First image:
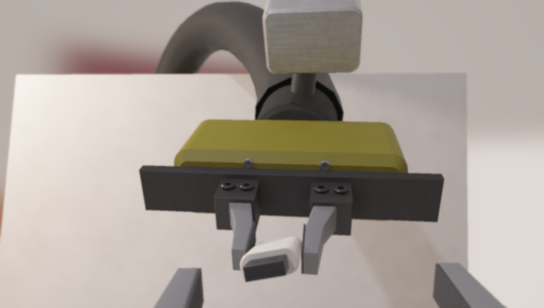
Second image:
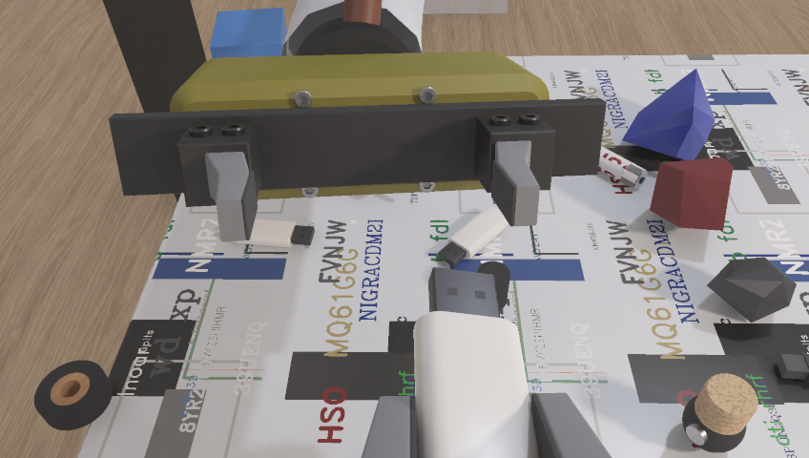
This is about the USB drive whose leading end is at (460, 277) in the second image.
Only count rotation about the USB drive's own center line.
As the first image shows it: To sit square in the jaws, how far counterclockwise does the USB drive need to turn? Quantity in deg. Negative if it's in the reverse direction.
-12.5

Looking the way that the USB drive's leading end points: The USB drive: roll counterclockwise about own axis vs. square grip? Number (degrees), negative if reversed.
-12.5

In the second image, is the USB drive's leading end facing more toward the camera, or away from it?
Away

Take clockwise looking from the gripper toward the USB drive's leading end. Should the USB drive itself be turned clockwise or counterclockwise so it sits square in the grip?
Counterclockwise

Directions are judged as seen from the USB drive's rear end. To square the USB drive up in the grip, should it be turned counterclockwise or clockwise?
Counterclockwise
